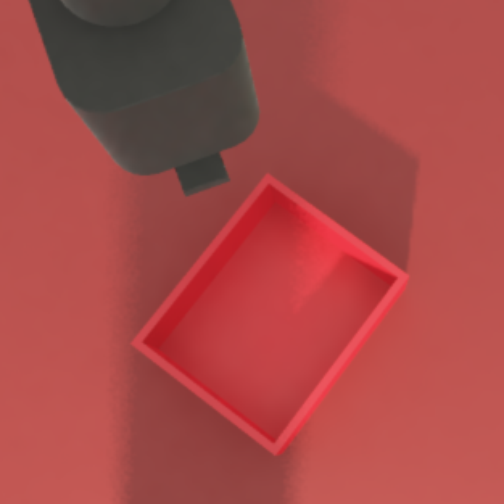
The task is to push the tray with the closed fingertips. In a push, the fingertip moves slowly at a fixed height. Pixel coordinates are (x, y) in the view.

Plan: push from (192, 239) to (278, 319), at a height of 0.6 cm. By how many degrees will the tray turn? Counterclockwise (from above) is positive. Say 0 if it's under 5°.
0
